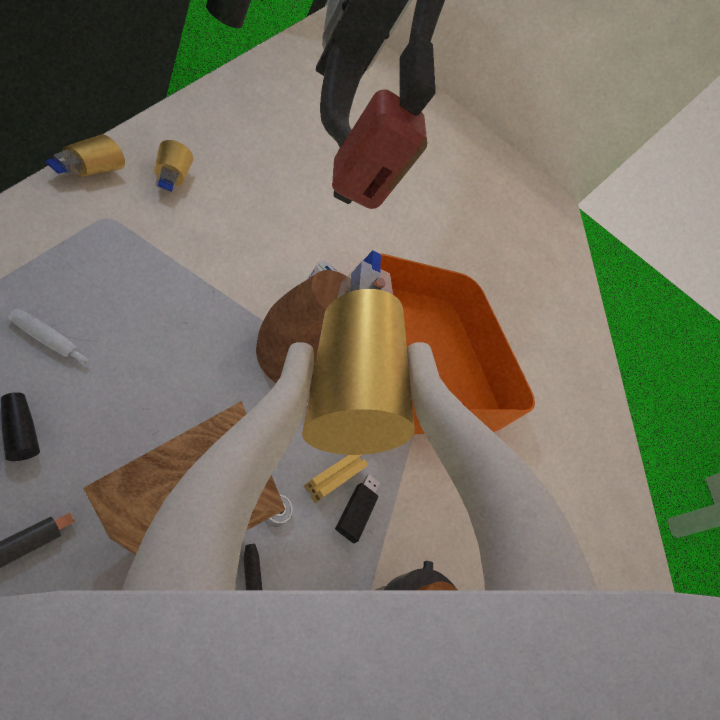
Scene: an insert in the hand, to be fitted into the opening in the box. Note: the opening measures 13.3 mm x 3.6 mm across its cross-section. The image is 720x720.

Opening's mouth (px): [377, 183]
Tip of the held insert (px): [365, 263]
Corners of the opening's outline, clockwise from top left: [383, 166], [392, 171], [371, 199], [362, 195]
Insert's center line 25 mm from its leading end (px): [362, 330]
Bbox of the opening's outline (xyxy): [362, 166, 392, 199]
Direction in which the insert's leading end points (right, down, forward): [0.04, -0.86, 0.51]
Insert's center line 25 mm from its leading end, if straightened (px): [365, 329]

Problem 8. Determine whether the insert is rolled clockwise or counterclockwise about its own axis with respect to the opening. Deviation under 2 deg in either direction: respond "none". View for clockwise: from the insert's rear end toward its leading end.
none

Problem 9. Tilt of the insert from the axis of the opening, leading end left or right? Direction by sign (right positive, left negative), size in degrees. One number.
2

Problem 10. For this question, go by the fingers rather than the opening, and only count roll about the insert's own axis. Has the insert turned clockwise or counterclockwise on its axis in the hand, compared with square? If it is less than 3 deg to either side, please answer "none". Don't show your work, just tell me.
Clockwise

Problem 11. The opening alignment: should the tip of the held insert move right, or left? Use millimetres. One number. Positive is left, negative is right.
-3.7

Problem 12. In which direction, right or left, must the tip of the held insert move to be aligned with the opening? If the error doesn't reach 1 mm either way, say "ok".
Right

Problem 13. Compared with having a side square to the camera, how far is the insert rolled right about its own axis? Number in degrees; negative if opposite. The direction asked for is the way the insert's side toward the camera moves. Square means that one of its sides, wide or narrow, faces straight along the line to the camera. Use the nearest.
30

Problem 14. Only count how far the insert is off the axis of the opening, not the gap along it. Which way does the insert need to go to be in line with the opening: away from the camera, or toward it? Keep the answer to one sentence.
It needs to go toward the camera.

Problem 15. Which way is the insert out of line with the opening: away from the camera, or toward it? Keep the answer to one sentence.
It is out of line away from the camera.
